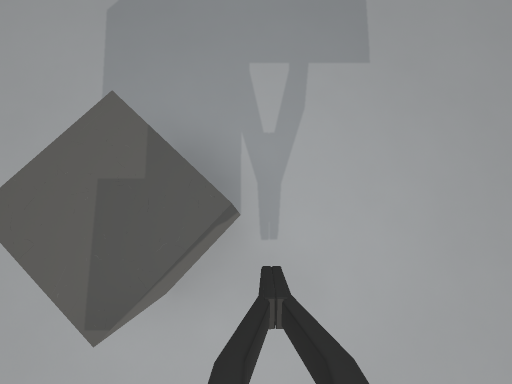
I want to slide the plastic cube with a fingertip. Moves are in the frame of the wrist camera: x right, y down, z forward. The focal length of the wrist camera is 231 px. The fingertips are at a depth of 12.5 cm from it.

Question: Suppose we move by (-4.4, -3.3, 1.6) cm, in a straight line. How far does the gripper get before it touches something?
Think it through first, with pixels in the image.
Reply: Path of the gripper's tip: (271, 279) to (197, 215)
Height above the table: 1.6 cm to 0.6 cm
After 3.1 cm, a finger hits the plastic cube at (220, 231).
Answer: About 3.1 cm

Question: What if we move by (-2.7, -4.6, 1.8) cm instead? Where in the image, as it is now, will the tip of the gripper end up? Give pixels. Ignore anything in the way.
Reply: (226, 194)
